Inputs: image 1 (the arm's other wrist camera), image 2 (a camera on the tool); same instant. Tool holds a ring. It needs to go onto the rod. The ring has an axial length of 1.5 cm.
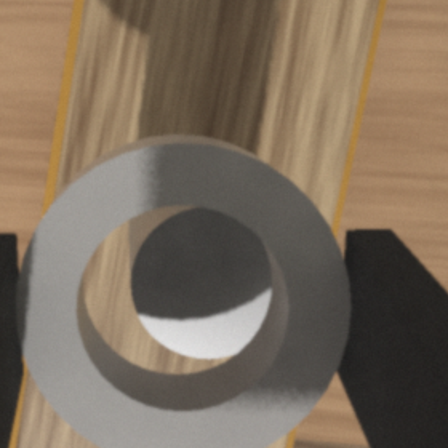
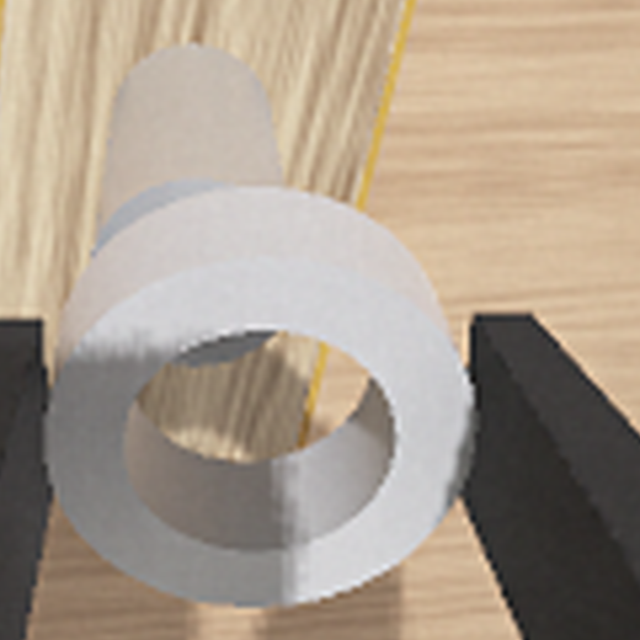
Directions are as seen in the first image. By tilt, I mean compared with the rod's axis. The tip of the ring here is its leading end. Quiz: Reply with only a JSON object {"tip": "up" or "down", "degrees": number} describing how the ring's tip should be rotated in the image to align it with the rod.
{"tip": "up", "degrees": 2}
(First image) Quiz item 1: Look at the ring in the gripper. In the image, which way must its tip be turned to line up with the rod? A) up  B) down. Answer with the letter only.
A
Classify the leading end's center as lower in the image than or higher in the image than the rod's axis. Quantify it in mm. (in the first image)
higher, 4 mm
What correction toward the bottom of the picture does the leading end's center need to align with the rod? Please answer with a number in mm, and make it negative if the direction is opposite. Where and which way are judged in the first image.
4
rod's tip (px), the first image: [209, 283]
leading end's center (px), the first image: [177, 283]
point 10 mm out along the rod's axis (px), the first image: [215, 301]
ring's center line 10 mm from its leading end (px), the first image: [180, 300]
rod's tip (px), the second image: [194, 276]
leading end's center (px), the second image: [249, 362]
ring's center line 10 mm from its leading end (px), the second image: [255, 417]
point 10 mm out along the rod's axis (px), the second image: [195, 318]
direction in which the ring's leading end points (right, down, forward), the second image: [0.01, -0.49, 0.87]
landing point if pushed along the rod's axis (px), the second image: [243, 304]
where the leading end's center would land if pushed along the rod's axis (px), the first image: [172, 260]
